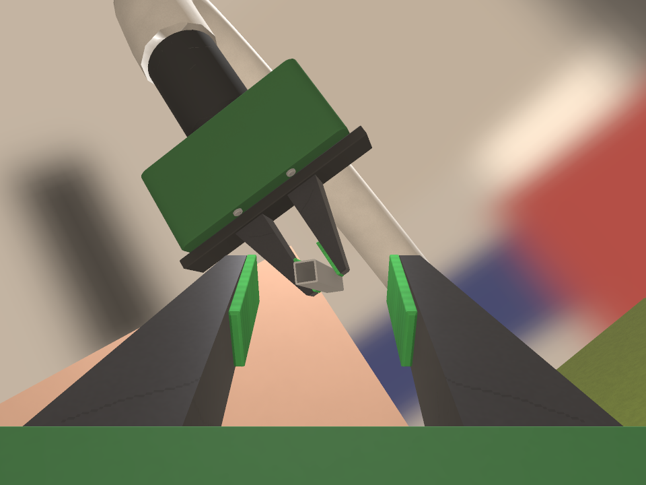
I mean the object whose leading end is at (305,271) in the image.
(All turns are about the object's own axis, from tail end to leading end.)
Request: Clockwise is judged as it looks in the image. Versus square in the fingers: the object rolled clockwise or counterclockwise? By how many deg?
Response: clockwise, 27°
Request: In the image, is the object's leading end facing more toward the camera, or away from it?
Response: toward
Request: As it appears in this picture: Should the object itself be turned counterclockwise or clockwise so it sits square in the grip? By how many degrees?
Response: counterclockwise, 27°
